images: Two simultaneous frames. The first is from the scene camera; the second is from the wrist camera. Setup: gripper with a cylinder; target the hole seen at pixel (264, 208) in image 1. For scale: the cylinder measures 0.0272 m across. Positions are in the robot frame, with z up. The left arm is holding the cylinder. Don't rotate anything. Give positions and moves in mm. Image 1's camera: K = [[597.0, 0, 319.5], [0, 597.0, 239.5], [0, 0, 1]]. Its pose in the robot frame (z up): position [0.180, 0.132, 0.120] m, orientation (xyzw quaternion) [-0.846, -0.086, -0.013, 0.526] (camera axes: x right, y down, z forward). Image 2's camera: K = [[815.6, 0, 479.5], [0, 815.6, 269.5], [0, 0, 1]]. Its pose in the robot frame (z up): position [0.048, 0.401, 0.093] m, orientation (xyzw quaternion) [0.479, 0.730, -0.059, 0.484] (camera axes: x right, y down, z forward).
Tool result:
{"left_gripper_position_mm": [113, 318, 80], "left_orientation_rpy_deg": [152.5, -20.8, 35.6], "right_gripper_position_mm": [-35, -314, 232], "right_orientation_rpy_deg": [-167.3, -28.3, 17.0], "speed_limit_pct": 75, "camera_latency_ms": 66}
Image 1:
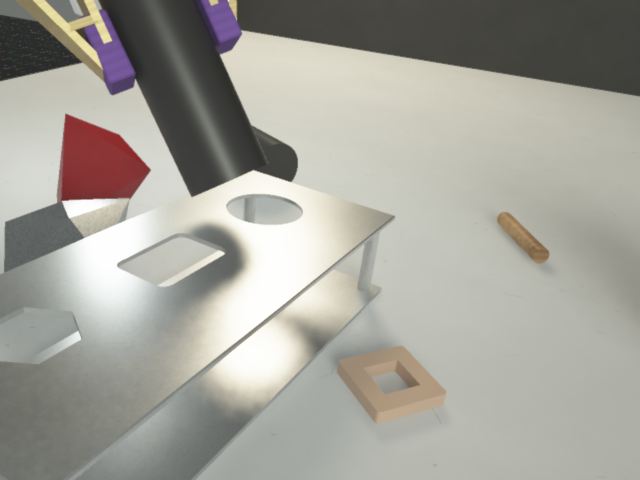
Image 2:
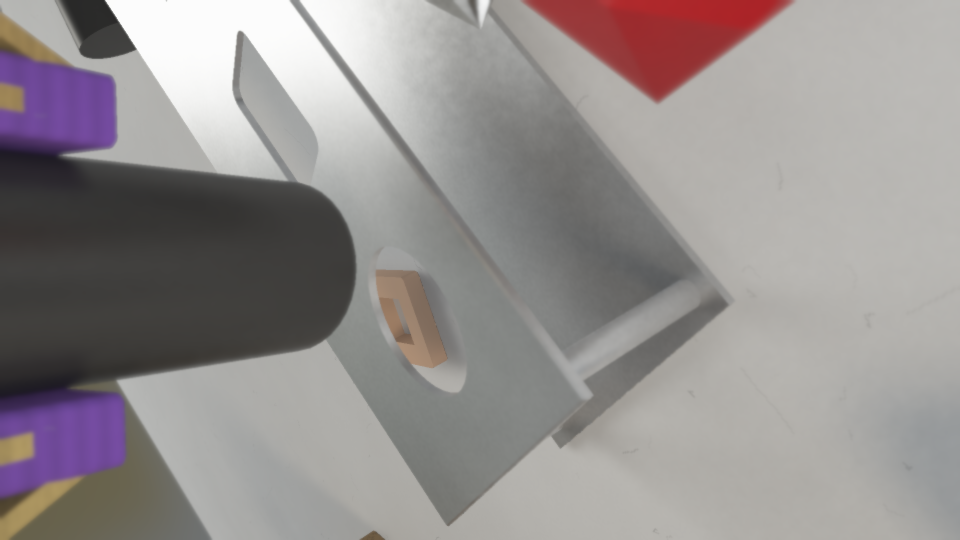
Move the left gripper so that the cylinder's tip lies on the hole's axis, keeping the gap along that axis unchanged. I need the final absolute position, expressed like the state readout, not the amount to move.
[122, 333, 80]
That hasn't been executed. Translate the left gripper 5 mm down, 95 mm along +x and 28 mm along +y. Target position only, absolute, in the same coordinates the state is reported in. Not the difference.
[208, 346, 75]
